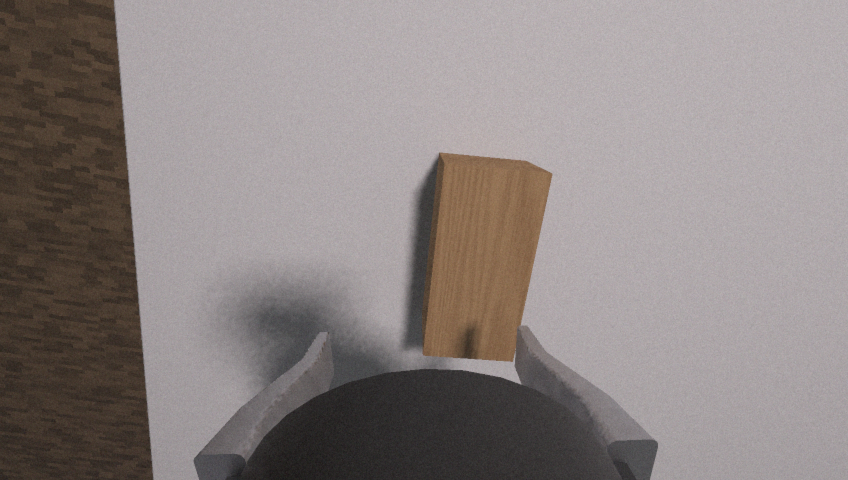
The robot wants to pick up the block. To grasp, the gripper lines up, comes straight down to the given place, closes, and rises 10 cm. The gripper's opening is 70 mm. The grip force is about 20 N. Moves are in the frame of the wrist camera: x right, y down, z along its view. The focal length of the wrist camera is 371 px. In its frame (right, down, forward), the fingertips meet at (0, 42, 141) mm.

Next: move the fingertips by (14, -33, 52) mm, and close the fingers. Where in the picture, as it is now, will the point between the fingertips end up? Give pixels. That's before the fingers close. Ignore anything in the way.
(451, 257)

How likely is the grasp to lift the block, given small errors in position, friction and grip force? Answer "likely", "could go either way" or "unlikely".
unlikely

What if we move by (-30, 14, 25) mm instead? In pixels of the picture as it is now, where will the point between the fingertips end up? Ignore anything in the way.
(356, 365)

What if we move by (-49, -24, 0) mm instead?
(294, 287)

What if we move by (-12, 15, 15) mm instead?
(394, 375)

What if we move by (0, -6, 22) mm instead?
(424, 321)
